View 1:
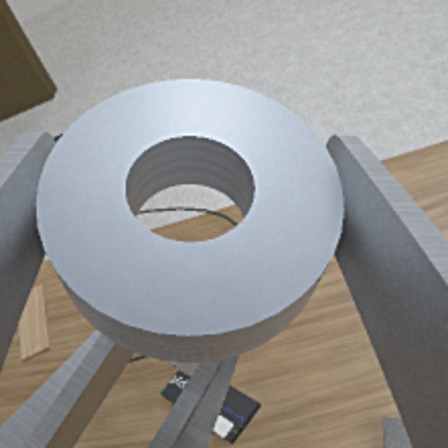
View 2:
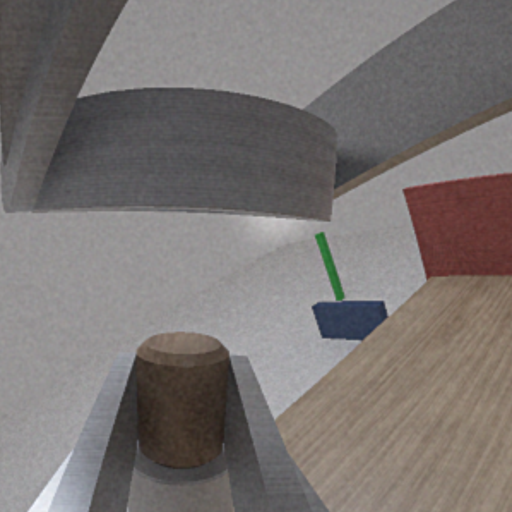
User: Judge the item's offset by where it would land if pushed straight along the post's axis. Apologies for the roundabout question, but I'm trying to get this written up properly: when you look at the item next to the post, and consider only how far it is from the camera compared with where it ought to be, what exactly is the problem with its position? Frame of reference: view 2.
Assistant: It's too close to the camera
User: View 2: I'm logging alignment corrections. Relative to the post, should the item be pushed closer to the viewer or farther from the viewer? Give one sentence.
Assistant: It should be pushed farther from the viewer.
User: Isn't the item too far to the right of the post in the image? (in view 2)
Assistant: No
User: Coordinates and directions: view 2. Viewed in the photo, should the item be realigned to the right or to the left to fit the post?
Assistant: Right
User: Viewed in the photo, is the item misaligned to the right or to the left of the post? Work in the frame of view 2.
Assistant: Left
